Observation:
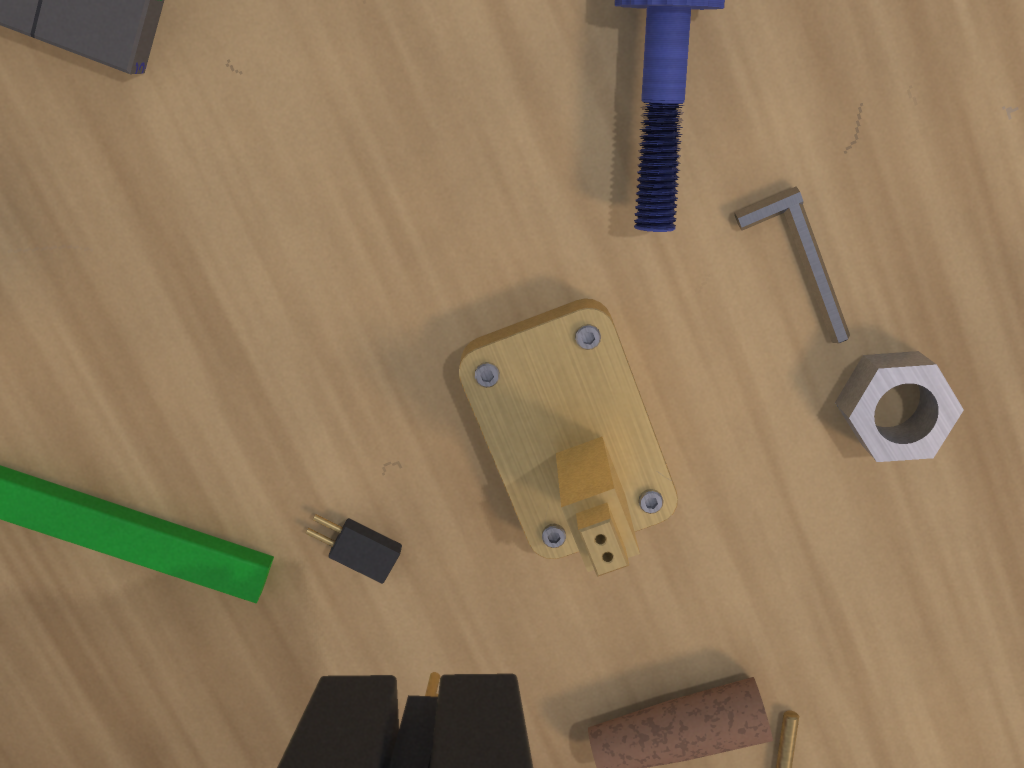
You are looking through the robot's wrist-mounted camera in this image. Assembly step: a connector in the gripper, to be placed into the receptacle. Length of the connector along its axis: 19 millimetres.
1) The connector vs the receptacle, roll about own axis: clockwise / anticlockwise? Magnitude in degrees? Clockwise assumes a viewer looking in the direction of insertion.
20° clockwise

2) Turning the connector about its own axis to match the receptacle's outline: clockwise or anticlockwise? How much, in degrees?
20° anticlockwise

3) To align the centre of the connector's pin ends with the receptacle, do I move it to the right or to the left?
right

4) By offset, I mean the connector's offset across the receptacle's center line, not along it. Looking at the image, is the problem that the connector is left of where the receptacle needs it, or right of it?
It's left of it.

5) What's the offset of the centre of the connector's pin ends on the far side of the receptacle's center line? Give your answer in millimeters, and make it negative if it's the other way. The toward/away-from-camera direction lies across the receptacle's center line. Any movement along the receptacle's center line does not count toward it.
-1.0

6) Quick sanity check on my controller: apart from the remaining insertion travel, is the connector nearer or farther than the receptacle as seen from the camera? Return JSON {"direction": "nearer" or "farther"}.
{"direction": "nearer"}

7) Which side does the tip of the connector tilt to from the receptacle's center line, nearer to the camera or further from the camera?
nearer

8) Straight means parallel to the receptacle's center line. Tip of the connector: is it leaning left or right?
Right.

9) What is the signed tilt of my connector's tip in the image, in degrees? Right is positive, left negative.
5°

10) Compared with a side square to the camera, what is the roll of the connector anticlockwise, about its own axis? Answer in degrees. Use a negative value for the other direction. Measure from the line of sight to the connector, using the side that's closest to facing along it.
+13

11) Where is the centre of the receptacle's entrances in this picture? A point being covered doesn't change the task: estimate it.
[604, 548]

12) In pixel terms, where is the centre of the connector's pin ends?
[435, 686]

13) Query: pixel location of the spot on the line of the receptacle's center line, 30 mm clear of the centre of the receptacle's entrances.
[620, 639]

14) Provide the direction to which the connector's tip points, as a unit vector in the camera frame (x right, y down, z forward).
[0.09, -0.40, 0.91]

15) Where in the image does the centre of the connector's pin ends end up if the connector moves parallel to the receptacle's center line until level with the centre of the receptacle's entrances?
[453, 547]

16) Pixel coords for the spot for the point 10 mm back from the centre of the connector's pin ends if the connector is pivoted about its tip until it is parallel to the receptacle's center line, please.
[430, 732]
